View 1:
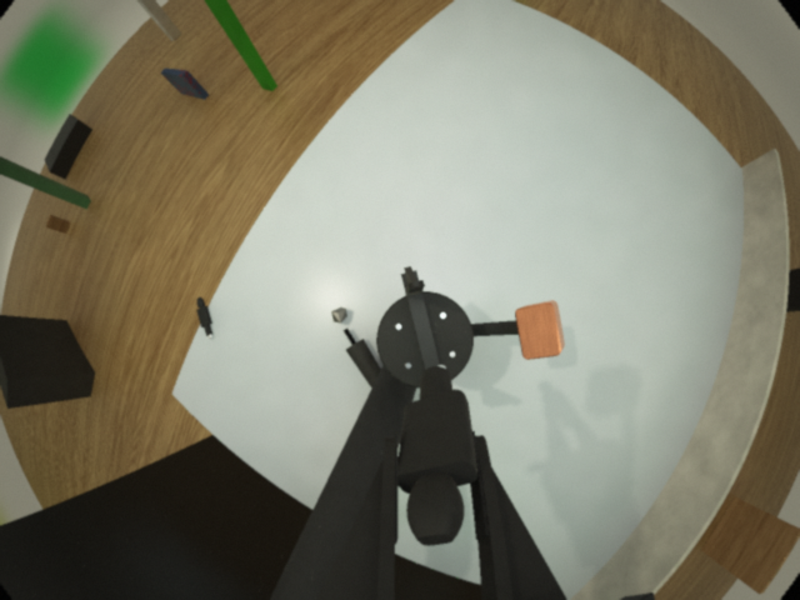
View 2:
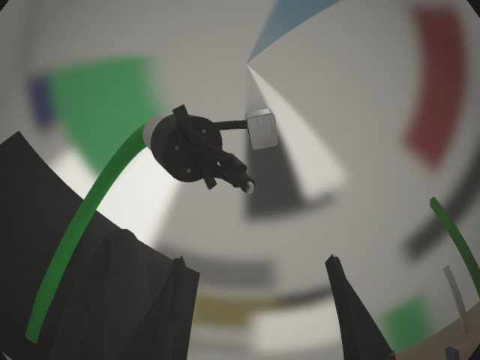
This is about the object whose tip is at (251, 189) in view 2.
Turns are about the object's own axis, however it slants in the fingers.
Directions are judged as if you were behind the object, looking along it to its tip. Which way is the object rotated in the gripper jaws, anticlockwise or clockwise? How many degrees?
27.9° anticlockwise
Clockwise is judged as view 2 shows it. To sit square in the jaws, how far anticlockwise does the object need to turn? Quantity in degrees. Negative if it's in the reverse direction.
27.9
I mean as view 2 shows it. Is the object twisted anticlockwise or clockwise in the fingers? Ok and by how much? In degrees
27.9° clockwise
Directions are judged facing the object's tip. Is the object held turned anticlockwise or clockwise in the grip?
clockwise
